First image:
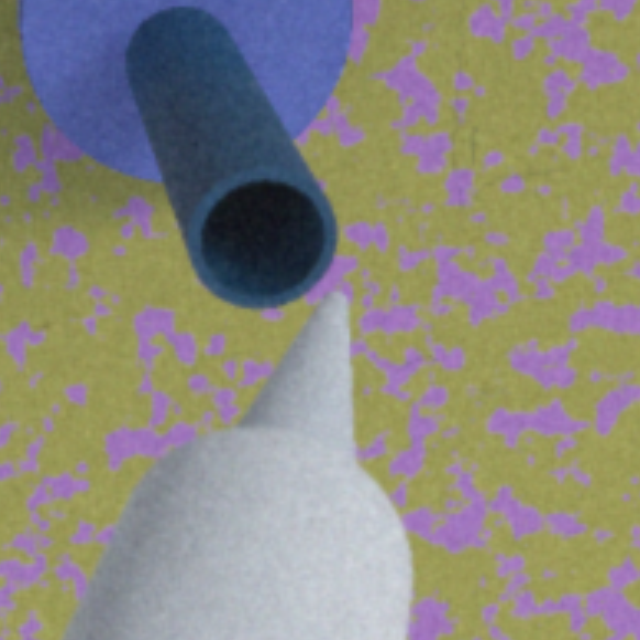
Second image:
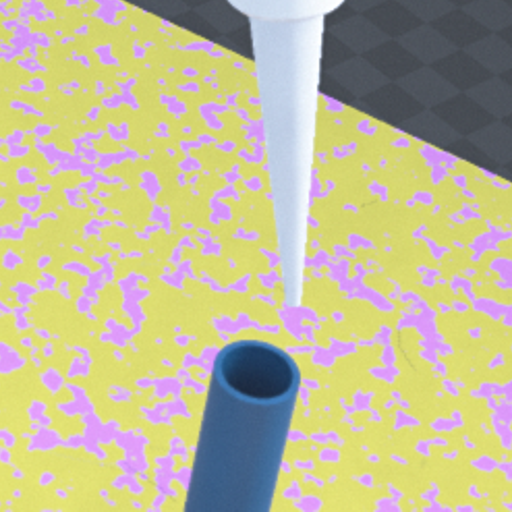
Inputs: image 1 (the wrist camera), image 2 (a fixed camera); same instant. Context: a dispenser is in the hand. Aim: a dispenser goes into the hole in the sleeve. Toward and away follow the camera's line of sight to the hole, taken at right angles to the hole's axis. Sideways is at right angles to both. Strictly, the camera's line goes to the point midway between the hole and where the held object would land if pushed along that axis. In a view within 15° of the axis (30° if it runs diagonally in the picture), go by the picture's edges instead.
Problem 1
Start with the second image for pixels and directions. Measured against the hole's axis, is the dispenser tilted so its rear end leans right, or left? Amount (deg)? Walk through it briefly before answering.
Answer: Tip at [293, 303]
30 mm back along its center line: [289, 139]
If it were straight, that would be at [324, 165]
The difference has a component of 40.4 px left
At about 6.68 px/mm, that's 40.4 / 6.68 = 6.0 mm
Its rear end leans asin(6.0 / 30) = 12° that way, so its tip points right
Final answer: 12° left
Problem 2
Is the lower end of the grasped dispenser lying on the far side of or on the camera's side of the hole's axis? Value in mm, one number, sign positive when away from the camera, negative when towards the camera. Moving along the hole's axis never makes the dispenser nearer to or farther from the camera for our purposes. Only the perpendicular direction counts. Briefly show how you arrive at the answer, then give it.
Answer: The second image: tip at [293, 303], hole at [257, 371]
The first image: tip at [334, 304], hole at [262, 239]
Let g be the gap along the axis, d the offset away from the second image's camera, and s the offset to the right in the second image
s ≈ 3.2 mm
In the second image it looks 12.0 mm out along the axis: 0.7 g + 0.72 d = 12.0
In the first image it looks 7.6 mm out along the axis: 0.36 g - 0.93 d - 0.02 s = 7.6
Solving: g = 18.3 mm, d = -1.1 mm
Final answer: -1.1
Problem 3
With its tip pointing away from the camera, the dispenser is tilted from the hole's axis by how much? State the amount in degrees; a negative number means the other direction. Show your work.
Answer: Tip at [293, 303]
30 mm back along its center line: [289, 139]
If it were straight, that would be at [324, 165]
The difference has a component of 23.2 px away from the camera
At about 4.25 px/mm, that's 23.2 / 4.25 = 5.5 mm
Its rear end leans asin(5.5 / 30) = 11° that way, so its tip points towards the camera
Final answer: -11
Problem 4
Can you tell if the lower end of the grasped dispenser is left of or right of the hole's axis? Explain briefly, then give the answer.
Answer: Tip at [293, 303], hole at [257, 371]
Gap along the axis ≈ 18.4 mm
Pushed straight in, it lands at [275, 381]
Its miss has a component of 20.0 px right
Scale that way ≈ 6.26 px/mm
Offset = 20.0 / 6.26 = 3.2 mm
Final answer: right
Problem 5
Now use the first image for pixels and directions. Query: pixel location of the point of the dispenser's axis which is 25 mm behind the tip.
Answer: [307, 399]
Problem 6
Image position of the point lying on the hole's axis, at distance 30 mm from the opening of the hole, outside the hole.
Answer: [319, 361]
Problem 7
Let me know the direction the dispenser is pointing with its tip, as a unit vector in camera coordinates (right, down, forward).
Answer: [0.27, -0.27, 0.92]
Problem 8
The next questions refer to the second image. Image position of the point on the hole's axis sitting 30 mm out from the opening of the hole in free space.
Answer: [285, 241]
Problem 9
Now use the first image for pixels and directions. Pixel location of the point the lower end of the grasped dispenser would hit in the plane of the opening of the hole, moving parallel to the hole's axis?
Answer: [298, 234]
